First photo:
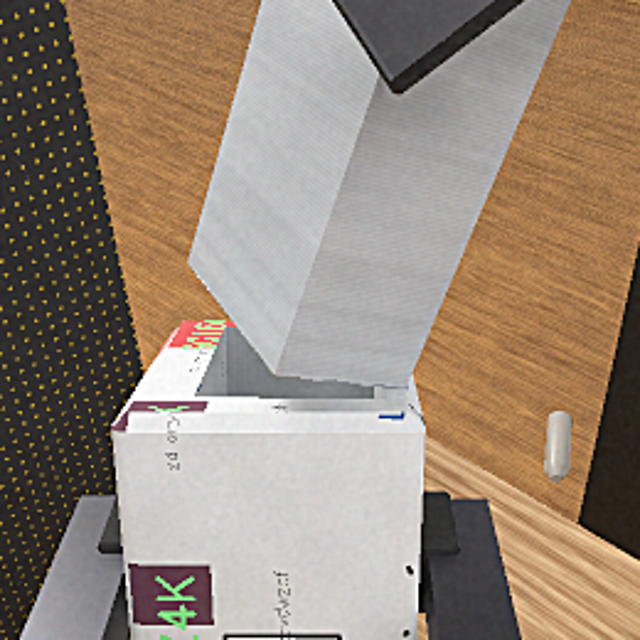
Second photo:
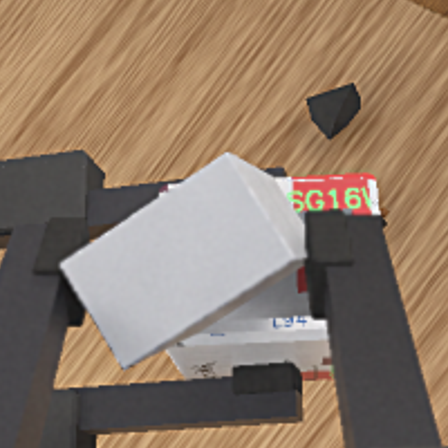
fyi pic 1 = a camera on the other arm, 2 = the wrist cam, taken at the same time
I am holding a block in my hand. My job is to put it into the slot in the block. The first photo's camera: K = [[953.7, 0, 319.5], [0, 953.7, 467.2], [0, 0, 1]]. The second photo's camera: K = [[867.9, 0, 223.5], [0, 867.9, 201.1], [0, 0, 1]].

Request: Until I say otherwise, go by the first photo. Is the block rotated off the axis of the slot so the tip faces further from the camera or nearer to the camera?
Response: Further
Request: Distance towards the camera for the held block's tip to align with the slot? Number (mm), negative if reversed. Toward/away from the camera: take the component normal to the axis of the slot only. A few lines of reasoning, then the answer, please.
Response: The first photo: tip at (290, 324), slot at (295, 358)
The second photo: tip at (236, 255), slot at (273, 264)
Let g be the gap along the axis, d the offset away from the first photo's camera, and s the offset to the right in the first photo
s ≈ -0.6 mm
In the first photo it looks 4.4 mm out along the axis: 0.96 g + 0.27 d = 4.4
In the second photo it looks -7.5 mm across the axis (right is positive): 1.0 d - 0.02 s = -7.5
Solving: g = 6.7 mm, d = -7.5 mm
Answer: -7.5
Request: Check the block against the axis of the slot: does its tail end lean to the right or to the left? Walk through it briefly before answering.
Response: Tip at (290, 324)
30 mm back along its center line: (370, 95)
If it were straight, that would be at (286, 78)
The difference has a component of 82.7 px to the right
At about 8.46 px/mm, that's 82.7 / 8.46 = 9.8 mm
Its tail end leans asin(9.8 / 30) = 19° that way, so its tip points to the left
Answer: Right
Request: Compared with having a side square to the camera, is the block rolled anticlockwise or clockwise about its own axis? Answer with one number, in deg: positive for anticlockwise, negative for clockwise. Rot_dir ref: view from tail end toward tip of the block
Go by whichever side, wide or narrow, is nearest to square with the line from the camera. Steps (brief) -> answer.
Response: Across its tip, its midline runs from (226, 316) to (350, 332)
Square to the camera, that would run from (222, 300) to (357, 349)
So it's rolled about 32° anticlockwise
Answer: 32
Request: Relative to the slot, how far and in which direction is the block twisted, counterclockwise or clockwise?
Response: It's twisted 29° counterclockwise.
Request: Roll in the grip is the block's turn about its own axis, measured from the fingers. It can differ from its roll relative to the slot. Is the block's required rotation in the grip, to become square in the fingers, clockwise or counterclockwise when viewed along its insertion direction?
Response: Clockwise
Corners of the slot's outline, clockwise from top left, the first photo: (225, 326), (375, 327), (385, 398), (192, 397)
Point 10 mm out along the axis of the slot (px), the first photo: (294, 287)
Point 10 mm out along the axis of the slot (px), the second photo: (271, 249)
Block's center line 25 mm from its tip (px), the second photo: (212, 257)
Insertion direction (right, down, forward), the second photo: [0.09, 0.38, 0.92]
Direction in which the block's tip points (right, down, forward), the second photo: [0.18, 0.04, 0.98]
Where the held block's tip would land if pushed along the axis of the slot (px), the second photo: (238, 265)
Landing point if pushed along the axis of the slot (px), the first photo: (291, 373)
